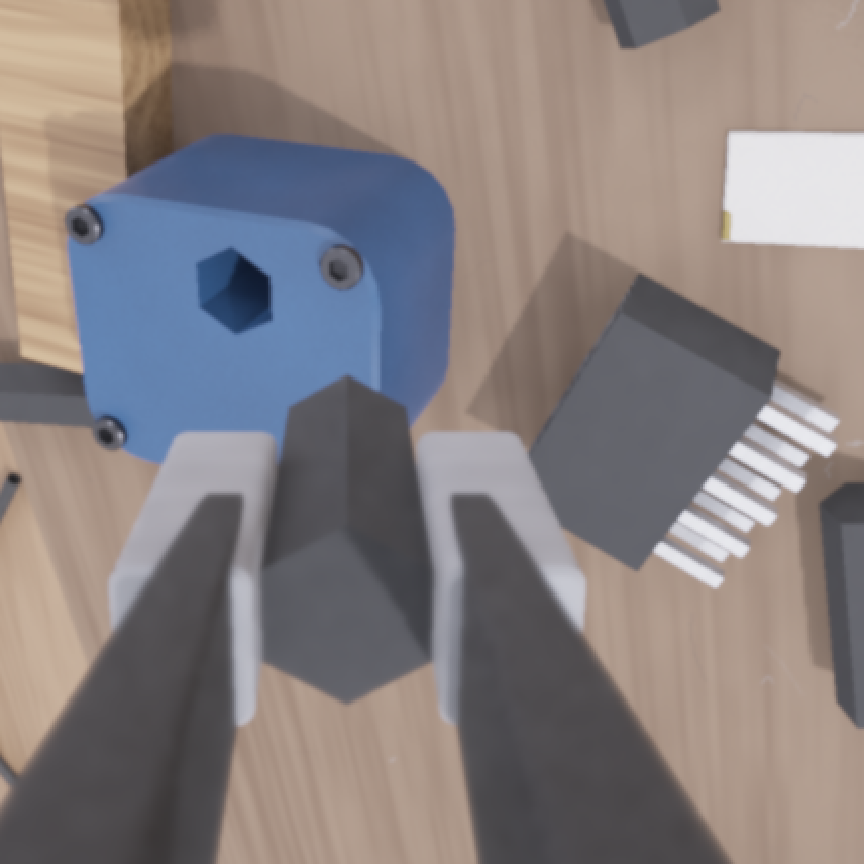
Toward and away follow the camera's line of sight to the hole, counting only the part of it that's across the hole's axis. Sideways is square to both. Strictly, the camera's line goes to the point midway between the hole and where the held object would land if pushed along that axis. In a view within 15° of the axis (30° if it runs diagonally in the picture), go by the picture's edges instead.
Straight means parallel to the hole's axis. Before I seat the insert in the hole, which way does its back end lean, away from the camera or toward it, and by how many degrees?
Toward the camera, by 25 degrees.

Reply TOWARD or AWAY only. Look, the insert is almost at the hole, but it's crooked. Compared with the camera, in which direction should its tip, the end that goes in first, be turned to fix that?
TOWARD

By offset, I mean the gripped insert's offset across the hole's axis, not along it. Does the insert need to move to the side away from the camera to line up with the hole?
Yes

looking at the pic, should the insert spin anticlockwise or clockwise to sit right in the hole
clockwise

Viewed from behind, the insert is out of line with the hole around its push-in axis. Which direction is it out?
Counterclockwise

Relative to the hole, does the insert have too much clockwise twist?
No.
